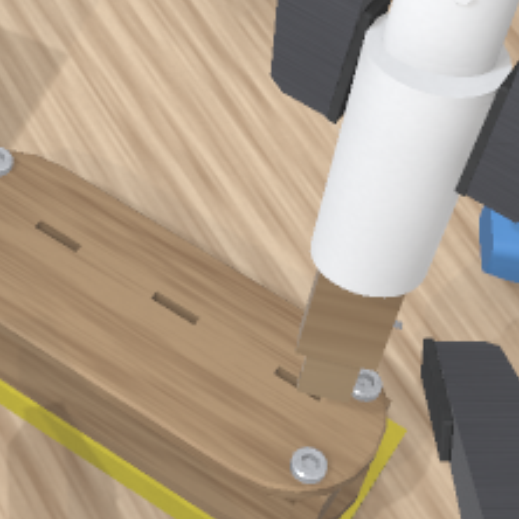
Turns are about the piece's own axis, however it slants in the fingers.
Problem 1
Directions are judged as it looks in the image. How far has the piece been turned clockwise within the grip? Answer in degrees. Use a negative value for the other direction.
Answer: -22
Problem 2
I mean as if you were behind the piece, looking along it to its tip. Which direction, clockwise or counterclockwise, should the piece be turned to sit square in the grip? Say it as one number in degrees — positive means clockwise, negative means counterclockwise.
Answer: 22
